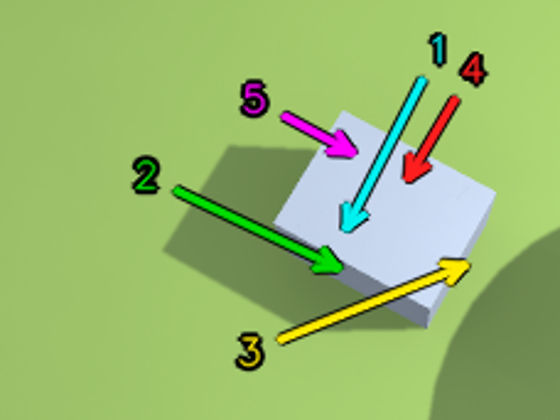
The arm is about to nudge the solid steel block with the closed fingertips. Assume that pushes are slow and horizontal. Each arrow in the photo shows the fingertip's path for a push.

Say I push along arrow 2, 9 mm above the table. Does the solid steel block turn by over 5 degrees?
Yes

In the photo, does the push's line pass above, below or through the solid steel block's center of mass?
Below it

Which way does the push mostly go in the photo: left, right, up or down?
right
